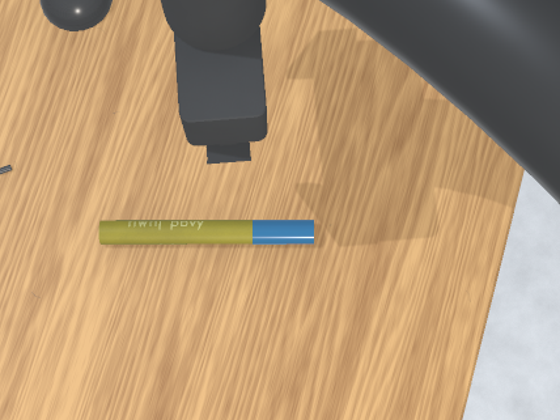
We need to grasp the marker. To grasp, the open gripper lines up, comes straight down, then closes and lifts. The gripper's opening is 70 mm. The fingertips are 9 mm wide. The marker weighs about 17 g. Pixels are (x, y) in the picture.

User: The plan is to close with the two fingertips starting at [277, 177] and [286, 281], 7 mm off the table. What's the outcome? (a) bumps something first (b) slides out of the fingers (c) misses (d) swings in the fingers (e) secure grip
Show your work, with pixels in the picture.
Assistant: Way in: clear.
The fingers overlap it by 9 mm from their tips.
Width at the pads: 16 mm
Once gripped, the pads press on it head-on.
Weight: about 17 g
Center of mass: [207, 232], 49 mm horizontally from the middle of where it's gripped
The pads can hold that.
Answer: e
